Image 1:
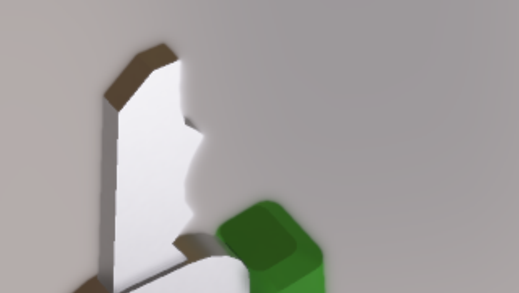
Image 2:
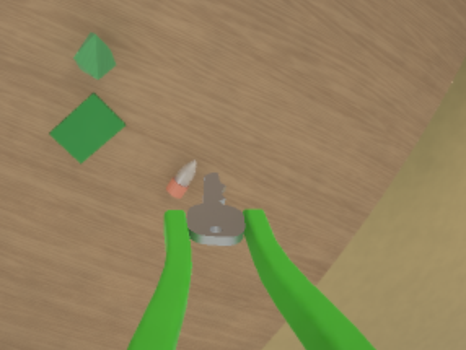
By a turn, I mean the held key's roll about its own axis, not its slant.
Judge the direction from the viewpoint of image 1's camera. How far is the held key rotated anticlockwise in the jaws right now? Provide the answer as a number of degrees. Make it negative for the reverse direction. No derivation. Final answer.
0

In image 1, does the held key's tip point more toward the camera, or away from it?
Toward

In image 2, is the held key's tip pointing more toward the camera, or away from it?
Away
